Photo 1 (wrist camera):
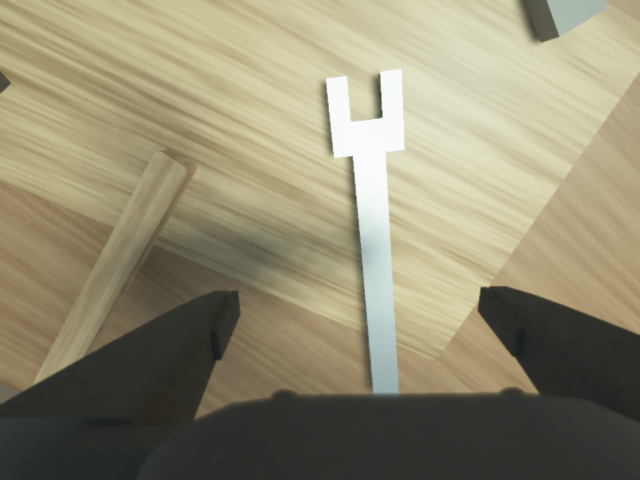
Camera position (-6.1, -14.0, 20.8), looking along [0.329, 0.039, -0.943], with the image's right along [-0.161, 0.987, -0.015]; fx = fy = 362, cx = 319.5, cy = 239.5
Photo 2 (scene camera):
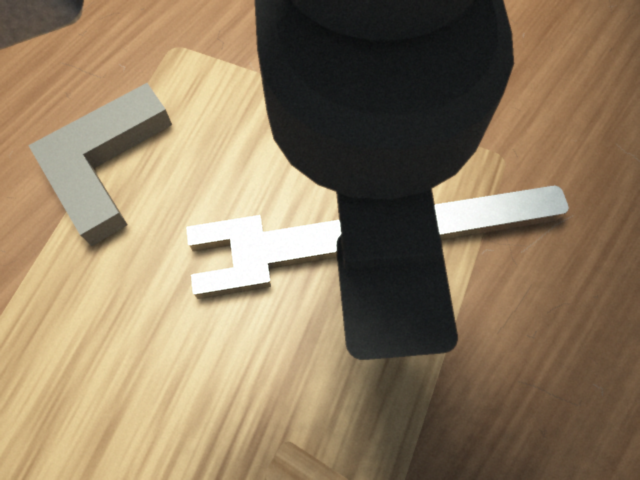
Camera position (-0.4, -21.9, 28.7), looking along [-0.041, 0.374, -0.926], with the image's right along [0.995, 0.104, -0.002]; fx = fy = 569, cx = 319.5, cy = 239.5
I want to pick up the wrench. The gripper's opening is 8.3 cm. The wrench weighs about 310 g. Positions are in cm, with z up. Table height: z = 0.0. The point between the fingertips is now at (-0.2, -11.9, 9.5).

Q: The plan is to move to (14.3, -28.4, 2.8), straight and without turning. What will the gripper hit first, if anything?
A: Nothing

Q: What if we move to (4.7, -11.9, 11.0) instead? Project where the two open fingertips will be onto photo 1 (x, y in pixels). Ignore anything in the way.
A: (216, 439) and (450, 437)

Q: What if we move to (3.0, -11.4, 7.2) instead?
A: (255, 340) and (445, 337)

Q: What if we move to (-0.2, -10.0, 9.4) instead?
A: (291, 308) and (528, 305)

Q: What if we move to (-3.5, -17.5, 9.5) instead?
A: (72, 182) and (336, 176)
